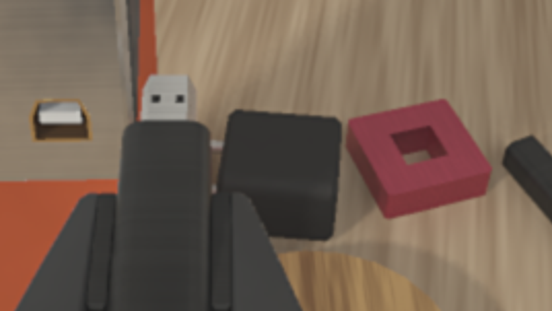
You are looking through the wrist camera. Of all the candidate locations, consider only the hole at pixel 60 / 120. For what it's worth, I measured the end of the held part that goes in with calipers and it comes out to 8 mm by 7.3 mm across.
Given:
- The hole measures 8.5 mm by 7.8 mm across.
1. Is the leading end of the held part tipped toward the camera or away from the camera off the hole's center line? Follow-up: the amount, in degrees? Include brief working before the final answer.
If it were straight, the held part would be seen about 41° from end-on
It's seen about 41° from end-on
Its rear end leans 41 - 41 = 0°
Answer: 0°
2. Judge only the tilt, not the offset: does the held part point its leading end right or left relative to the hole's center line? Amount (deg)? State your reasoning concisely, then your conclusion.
Leading end at (169, 92)
30 mm back along its center line: (163, 242)
If it were straight, that would be at (171, 241)
The difference has a component of 8.1 px left
At about 7.62 px/mm, that's 8.1 / 7.62 = 1.1 mm
Its rear end leans asin(1.1 / 30) = 2° that way, so its leading end points right
Answer: 2° right
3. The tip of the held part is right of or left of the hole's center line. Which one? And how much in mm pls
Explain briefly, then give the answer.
Leading end at (169, 92), hole at (60, 120)
Gap along the axis ≈ 0.3 mm
Pushed straight in, it lands at (169, 90)
Its miss has a component of 108.4 px right
Scale that way ≈ 6.53 px/mm
Offset = 108.4 / 6.53 = 16.6 mm
Answer: 16.6 mm right
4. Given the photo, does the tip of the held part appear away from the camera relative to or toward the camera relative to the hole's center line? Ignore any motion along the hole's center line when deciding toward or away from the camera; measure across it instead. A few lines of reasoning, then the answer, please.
Leading end at (169, 92), hole at (60, 120)
Gap along the axis ≈ 0.3 mm
Pushed straight in, it lands at (169, 90)
Its miss has a component of 35.6 px toward the camera
Scale that way ≈ 4.87 px/mm
Offset = 35.6 / 4.87 = 7.3 mm
Answer: Toward
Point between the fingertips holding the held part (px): (165, 202)
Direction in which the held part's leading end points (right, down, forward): [0.00, -0.62, 0.78]
